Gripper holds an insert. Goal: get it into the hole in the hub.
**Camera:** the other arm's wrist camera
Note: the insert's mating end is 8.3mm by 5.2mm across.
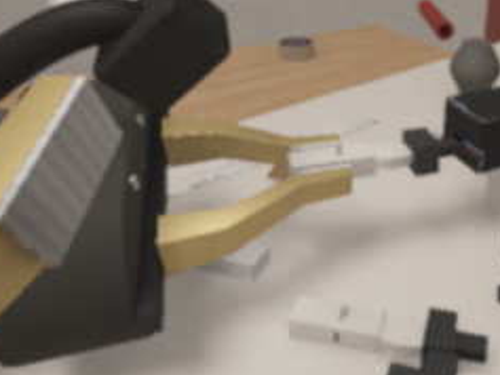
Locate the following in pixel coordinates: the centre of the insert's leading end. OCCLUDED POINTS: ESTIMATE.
(456, 145)

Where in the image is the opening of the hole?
(458, 141)

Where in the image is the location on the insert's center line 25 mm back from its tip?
(404, 153)

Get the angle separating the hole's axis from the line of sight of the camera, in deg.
58 degrees

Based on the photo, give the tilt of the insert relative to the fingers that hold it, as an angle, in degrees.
0 degrees

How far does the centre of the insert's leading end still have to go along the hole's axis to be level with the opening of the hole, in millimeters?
1 mm

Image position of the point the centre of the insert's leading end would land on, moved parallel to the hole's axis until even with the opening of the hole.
(458, 145)

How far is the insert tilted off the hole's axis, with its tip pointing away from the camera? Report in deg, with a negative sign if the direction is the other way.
-9

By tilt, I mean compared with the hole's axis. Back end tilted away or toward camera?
away

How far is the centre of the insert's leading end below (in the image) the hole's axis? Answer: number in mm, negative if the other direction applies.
2

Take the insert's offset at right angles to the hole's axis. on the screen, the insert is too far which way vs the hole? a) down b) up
a

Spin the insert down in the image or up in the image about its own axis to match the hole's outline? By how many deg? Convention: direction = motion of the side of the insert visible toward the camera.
Can't tell exactly from this view: probably between 43 degrees up and 8 degrees down. A closer look or another angle would help.

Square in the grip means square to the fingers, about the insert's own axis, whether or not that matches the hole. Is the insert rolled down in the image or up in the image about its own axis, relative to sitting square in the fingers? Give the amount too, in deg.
Unclear from this view: probably between 38 degrees up and 12 degrees down. A closer look or another angle would help.

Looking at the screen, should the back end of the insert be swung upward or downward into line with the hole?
downward

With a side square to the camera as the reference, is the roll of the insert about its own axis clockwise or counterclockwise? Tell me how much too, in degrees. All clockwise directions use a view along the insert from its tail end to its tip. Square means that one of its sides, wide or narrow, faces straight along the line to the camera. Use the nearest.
Hard to tell from this view: probably between 61 degrees clockwise and 11 degrees clockwise. A closer look or another angle would help.

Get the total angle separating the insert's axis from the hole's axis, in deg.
10 degrees
